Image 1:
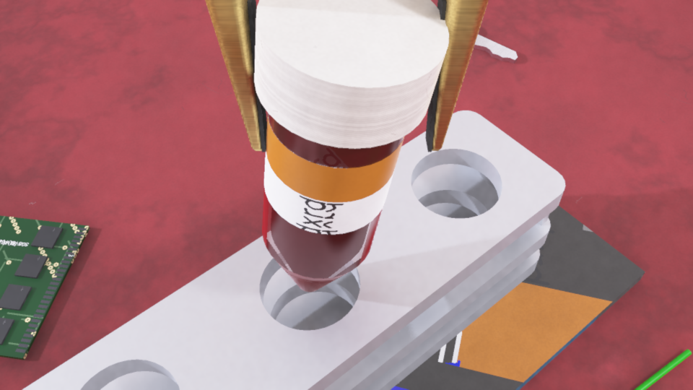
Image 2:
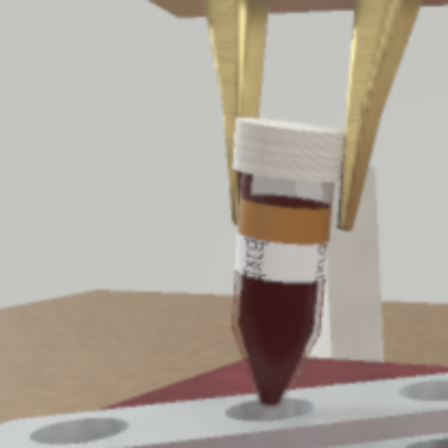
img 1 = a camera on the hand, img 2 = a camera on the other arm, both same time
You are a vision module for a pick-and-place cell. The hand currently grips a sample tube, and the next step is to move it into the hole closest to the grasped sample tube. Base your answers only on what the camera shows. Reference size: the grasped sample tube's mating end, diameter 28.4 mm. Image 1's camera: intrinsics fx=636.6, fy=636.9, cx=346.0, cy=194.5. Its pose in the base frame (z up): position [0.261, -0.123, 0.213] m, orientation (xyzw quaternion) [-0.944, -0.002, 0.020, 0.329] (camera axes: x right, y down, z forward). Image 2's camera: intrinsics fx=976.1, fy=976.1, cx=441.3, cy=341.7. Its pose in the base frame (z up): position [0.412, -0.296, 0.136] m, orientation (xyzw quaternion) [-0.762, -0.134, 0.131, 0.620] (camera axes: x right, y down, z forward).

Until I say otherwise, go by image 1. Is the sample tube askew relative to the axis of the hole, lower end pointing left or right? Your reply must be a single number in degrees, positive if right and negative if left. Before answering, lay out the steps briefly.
Lower end at [309, 281]
50 mm back along its center line: [328, 168]
If it were straight, that would be at [291, 166]
The difference has a component of 36.7 px right
At about 4.46 px/mm, that's 36.7 / 4.46 = 8.2 mm
Its top leans asin(8.2 / 50) = 9° that way, so its lower end points left
Answer: -9
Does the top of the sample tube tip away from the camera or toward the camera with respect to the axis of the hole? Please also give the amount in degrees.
Toward, 2 deg
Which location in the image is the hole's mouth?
[309, 284]
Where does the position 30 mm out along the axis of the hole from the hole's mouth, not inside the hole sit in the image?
[300, 223]
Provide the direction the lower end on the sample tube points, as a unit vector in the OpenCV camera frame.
[-0.13, 0.61, 0.78]
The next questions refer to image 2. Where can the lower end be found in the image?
[269, 404]
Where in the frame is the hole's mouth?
[270, 409]
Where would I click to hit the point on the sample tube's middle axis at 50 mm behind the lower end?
[282, 254]
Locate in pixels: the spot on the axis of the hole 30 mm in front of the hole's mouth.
[263, 319]
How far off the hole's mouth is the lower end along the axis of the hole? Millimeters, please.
1.6 mm
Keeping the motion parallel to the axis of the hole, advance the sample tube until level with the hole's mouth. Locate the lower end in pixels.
[270, 409]
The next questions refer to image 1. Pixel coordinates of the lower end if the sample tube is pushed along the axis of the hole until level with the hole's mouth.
[309, 284]
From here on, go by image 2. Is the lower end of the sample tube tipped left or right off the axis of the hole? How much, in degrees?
Left, 8 deg
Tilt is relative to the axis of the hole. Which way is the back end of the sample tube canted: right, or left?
It's canted right.
